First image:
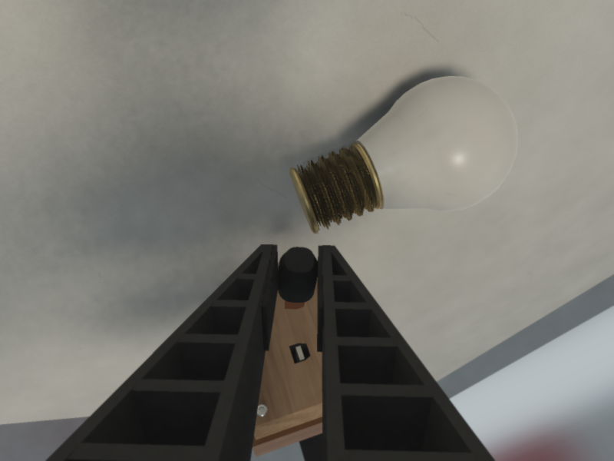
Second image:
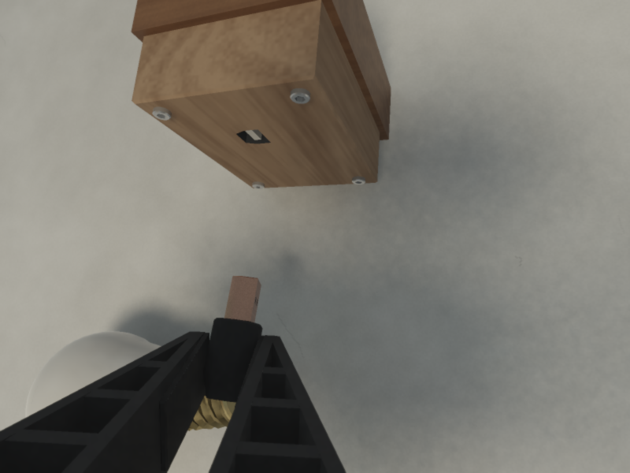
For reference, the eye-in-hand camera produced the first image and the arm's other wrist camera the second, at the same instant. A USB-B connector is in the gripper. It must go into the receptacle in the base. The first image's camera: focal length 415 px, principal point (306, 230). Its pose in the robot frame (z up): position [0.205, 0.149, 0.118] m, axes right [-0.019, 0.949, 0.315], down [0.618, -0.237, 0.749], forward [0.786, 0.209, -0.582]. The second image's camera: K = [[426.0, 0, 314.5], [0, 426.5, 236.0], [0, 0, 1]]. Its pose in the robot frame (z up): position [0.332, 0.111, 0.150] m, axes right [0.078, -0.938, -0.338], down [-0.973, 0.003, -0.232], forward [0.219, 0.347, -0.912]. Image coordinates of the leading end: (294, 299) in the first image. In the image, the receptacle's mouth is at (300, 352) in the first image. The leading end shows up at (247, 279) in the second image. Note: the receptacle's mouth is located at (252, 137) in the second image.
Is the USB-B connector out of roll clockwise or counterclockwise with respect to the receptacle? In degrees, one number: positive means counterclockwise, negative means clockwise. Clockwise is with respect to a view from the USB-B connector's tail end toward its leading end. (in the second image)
-20
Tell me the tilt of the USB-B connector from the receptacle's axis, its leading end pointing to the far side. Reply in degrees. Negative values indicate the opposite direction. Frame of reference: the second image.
5
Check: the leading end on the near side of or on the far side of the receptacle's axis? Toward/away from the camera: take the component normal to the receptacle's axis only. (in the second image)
far side
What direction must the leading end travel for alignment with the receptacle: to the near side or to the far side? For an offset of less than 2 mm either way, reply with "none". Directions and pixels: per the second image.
near side
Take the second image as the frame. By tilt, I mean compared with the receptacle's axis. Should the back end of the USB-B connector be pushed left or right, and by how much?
Right, 4°
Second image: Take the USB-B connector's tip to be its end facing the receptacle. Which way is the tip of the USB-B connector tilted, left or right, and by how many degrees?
Right, 4 degrees
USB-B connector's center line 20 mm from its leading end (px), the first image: (297, 276)
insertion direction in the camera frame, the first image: [-0.02, 0.62, 0.79]
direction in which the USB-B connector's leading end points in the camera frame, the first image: [-0.07, 0.53, 0.84]
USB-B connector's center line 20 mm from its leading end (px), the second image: (233, 352)
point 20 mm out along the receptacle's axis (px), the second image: (244, 202)
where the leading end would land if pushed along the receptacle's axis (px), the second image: (262, 143)
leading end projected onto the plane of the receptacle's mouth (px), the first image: (295, 343)
